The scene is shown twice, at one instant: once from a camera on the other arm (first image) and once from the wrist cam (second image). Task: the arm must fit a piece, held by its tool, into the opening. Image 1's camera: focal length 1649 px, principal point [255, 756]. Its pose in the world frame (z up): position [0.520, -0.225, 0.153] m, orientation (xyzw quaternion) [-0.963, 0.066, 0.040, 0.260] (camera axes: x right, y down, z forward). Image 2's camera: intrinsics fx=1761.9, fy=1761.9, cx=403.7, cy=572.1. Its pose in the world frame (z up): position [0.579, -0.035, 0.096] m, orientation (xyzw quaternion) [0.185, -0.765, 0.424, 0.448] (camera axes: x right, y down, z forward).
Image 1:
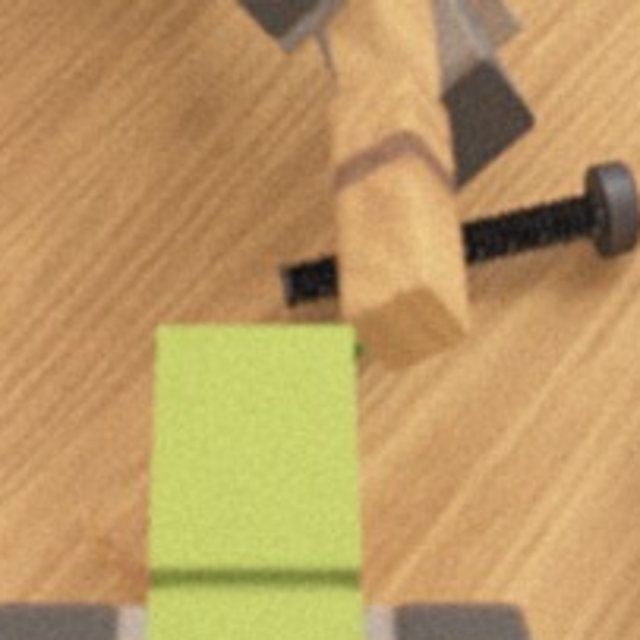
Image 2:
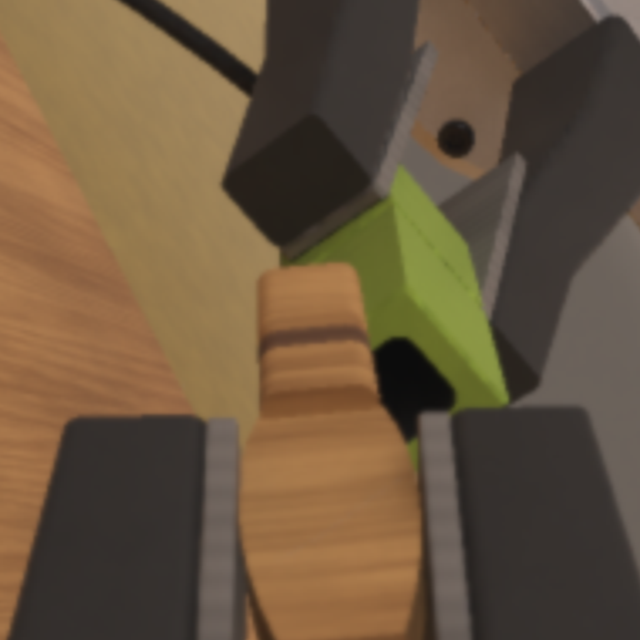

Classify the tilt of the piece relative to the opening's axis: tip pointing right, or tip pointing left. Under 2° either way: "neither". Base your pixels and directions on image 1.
neither
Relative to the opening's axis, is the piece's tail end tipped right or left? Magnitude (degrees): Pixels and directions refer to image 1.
Left, 1°
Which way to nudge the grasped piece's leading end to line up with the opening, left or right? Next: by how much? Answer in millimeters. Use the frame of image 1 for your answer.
Left, 10.3 mm
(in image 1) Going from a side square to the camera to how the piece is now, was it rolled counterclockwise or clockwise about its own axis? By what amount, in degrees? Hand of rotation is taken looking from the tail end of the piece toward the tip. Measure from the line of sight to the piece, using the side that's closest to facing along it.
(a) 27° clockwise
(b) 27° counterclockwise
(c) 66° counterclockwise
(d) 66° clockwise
a
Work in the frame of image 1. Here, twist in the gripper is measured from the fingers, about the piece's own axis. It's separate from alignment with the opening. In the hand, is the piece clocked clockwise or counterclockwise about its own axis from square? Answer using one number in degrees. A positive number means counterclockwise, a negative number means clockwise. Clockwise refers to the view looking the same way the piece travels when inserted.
4
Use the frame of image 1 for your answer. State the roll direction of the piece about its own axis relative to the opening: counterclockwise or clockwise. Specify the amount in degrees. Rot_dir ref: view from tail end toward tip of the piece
Clockwise, 35°
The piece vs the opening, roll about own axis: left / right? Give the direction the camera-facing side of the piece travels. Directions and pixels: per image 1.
Left
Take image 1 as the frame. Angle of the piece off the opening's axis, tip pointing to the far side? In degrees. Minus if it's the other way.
1
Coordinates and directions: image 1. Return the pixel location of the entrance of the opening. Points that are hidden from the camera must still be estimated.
[255, 387]
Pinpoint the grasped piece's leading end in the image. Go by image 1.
[407, 330]
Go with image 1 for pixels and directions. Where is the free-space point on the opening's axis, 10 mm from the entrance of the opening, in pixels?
[255, 276]
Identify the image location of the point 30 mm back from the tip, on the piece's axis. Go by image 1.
[381, 30]
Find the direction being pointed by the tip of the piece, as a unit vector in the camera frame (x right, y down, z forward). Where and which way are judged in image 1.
[0.02, 0.88, -0.47]
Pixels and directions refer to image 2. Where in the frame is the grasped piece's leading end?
[310, 311]
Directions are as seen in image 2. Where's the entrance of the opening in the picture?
[394, 395]
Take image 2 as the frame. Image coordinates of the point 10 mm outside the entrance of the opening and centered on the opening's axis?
[401, 452]
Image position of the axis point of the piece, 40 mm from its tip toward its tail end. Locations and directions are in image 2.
[338, 606]
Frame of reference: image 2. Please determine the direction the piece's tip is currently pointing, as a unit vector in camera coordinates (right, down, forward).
[-0.08, -0.49, 0.87]
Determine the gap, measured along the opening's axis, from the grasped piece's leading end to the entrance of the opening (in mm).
4.5 mm
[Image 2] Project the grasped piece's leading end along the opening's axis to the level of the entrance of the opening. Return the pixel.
[310, 289]
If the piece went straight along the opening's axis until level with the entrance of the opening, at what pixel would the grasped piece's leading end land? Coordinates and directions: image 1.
[410, 381]
